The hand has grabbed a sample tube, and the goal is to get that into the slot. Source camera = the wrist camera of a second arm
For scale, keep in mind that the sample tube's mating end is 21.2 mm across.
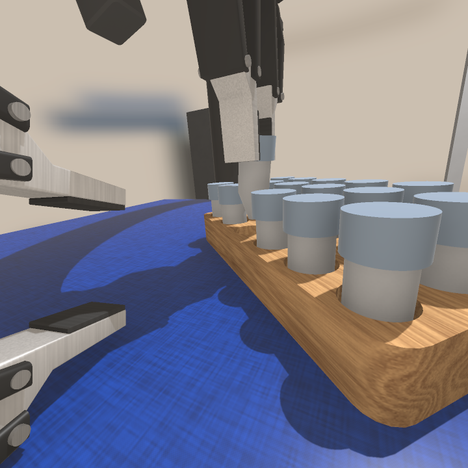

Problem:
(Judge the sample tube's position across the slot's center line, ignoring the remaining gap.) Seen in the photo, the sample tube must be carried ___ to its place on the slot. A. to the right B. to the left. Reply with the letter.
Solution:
B
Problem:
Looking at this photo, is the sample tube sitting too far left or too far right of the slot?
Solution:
It's sitting too far right.
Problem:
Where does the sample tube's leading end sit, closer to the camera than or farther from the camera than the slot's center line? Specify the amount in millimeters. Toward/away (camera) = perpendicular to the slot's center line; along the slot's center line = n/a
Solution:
Unclear from this view: somewhere between 5.0 mm closer and 8.0 mm farther. I'd look again from closer, or from another side.
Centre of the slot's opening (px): (250, 229)
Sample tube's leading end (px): (252, 218)
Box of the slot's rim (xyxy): [234, 225, 267, 234]
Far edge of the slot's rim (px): (250, 225)
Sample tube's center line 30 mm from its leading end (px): (254, 176)
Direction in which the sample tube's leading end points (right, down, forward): [-0.01, 0.93, 0.38]
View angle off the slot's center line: 75 deg
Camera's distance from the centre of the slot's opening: 17.4 cm
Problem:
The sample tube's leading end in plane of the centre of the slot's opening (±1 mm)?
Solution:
No
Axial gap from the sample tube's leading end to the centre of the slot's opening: 9.0 mm
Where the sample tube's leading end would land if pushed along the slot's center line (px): (252, 230)
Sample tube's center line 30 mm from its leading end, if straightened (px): (250, 175)
